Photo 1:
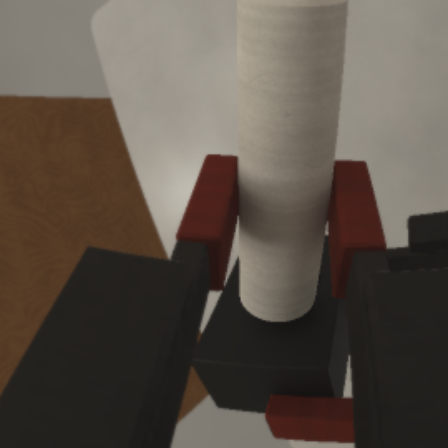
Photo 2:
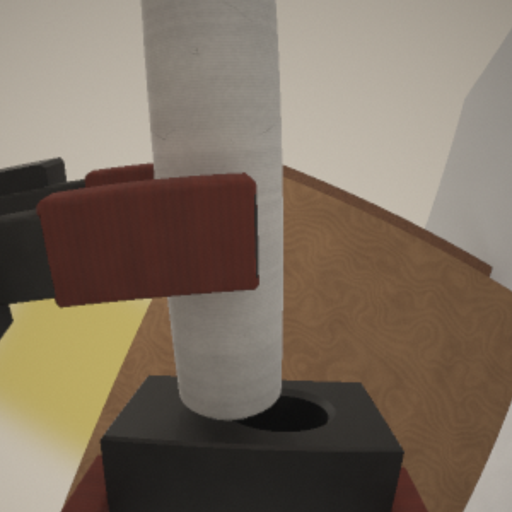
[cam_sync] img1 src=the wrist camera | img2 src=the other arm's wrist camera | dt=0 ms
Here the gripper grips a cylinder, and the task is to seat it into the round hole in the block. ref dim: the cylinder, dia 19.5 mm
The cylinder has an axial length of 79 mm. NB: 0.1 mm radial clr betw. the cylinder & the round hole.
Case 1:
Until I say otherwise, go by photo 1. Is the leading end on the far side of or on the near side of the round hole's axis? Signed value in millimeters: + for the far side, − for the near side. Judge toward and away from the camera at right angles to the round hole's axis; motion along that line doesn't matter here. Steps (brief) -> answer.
Photo 1: leading end at (277, 296), round hole at (282, 280)
Photo 2: leading end at (230, 393), round hole at (279, 407)
Let g be the gap along the axis, d the offset away from photo 1's camera, and s the offset to the right in photo 1
s ≈ -2.7 mm
In photo 1 it looks -4.1 mm out along the axis: 0.74 g + 0.67 d + 0.01 s = -4.1
In photo 2 it looks -9.6 mm across the axis (right is positive): 0.89 d + 0.45 s = -9.6
Solving: g = 3.0 mm, d = -9.4 mm
=> -9.4
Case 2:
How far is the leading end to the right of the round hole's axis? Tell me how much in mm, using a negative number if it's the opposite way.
-2.7
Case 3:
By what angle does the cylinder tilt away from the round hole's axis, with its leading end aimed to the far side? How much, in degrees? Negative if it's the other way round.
+8
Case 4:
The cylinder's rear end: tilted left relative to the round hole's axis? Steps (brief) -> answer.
Leading end at (277, 296)
50 mm back along its center line: (287, 132)
If it were straight, that would be at (227, 128)
The difference has a component of 55.1 px right
At about 4.93 px/mm, that's 55.1 / 4.93 = 11.2 mm
Its rear end leans asin(11.2 / 50) = 13° that way, so its leading end points left
=> no
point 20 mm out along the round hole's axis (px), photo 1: (267, 226)
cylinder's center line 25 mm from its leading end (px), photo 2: (223, 270)
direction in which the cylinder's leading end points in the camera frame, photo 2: [0.05, 0.85, 0.52]
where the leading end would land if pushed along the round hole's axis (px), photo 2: (230, 407)
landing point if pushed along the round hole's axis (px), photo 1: (279, 304)
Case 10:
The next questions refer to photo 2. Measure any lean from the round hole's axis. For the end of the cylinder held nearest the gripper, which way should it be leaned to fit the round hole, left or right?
right
